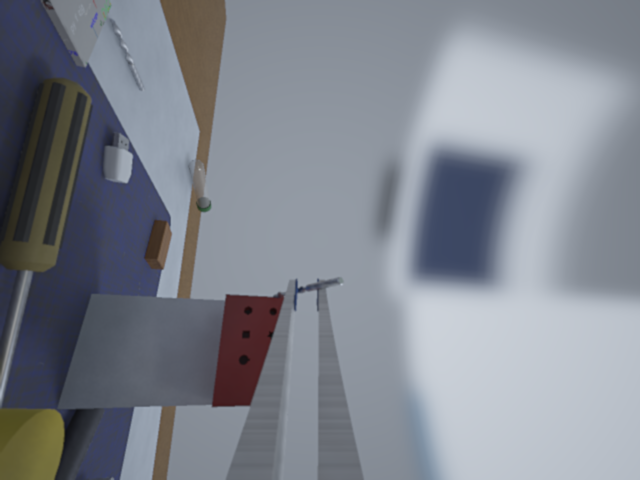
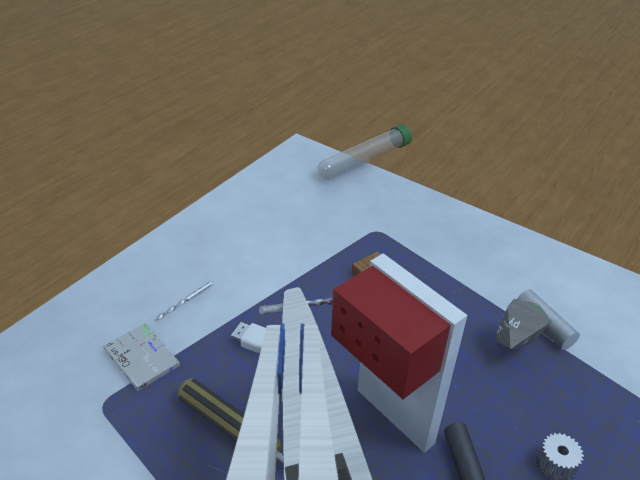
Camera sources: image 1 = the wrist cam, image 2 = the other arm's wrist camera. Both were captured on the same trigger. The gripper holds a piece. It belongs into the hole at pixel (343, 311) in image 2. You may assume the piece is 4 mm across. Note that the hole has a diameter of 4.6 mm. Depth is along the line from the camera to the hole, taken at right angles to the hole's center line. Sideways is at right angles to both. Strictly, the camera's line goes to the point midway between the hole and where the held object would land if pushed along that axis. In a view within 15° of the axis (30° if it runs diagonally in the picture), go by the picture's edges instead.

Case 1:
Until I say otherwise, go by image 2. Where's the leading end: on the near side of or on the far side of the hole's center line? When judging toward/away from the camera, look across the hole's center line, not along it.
Far side
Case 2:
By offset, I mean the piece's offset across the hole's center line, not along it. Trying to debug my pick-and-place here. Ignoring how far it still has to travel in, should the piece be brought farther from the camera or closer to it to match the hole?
Closer
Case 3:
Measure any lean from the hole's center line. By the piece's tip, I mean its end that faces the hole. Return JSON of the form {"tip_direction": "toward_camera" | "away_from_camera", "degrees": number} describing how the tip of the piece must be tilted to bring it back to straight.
{"tip_direction": "toward_camera", "degrees": 25}
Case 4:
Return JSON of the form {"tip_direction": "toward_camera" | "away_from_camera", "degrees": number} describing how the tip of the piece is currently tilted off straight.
{"tip_direction": "away_from_camera", "degrees": 25}
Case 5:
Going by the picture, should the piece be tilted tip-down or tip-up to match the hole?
tip-up
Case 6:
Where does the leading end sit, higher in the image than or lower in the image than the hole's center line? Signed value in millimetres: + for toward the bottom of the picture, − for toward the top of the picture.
-8
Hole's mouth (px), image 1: (273, 311)
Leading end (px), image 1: (275, 295)
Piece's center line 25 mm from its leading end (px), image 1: (302, 289)
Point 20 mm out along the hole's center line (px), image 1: (277, 305)
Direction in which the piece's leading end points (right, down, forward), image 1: [-0.68, 0.26, 0.69]
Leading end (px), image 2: (330, 301)
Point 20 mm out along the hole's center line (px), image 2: (314, 328)
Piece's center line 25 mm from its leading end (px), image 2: (300, 305)
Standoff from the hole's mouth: 1 mm
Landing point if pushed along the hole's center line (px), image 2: (332, 300)
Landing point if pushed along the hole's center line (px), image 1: (275, 296)
